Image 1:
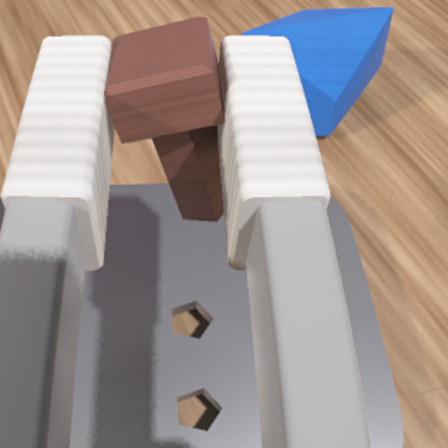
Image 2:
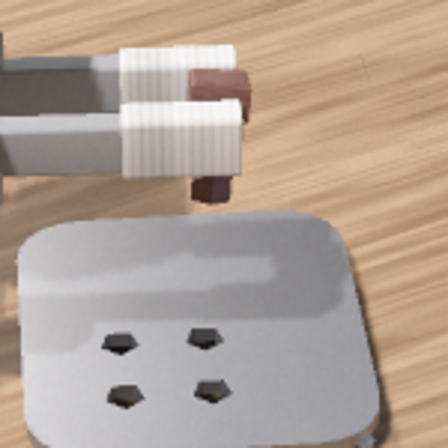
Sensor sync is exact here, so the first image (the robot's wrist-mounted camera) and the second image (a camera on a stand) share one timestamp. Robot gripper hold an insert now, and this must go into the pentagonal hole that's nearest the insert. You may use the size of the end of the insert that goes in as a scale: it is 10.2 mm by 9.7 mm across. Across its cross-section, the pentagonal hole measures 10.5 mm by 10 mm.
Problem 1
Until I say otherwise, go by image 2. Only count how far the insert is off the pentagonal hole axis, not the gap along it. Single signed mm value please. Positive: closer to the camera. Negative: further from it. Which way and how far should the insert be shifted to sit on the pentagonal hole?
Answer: -1.0
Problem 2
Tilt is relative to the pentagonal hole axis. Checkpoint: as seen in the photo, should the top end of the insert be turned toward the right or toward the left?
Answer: left
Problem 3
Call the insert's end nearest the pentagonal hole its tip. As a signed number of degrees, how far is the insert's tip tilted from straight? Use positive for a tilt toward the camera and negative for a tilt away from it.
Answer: +15.8°
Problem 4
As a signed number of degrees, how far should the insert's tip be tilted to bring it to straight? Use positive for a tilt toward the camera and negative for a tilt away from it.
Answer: -15.8°
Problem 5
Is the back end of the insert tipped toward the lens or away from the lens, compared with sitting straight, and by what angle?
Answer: Away from the lens, 15.8°
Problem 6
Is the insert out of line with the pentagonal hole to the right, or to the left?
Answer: right
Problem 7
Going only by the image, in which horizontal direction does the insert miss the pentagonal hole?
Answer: Rightward
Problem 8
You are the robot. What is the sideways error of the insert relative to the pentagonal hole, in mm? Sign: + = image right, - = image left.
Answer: +1.5 mm
